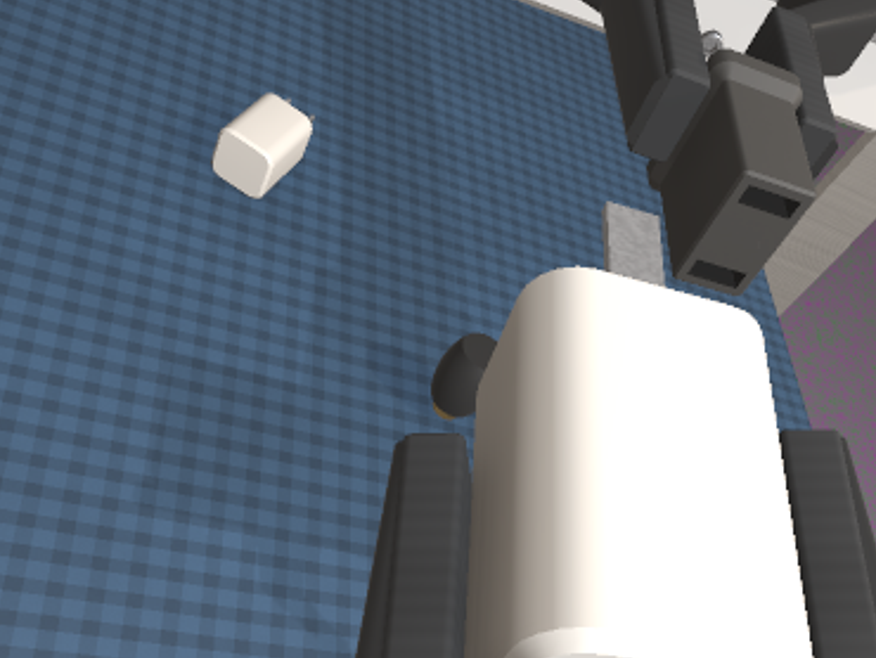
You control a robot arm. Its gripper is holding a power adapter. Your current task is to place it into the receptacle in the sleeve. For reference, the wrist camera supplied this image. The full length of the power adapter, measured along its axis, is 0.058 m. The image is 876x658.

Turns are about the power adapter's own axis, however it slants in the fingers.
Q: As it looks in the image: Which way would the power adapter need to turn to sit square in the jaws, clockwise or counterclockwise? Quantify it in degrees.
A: Counterclockwise, 20°

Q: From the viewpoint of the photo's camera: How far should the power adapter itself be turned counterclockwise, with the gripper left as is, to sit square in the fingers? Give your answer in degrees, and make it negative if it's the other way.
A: 20

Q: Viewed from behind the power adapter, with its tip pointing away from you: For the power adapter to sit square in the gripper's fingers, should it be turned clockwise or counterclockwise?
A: Counterclockwise

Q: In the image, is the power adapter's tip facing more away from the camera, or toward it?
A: Away

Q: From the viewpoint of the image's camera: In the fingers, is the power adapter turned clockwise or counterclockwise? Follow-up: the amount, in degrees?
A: Clockwise, 20°
